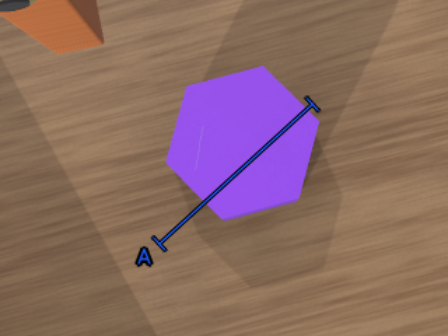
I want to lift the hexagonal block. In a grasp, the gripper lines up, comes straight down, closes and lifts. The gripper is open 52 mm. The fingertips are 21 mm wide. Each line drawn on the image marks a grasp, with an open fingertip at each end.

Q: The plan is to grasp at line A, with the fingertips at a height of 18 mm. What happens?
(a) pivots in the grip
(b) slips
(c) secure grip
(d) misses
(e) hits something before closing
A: c
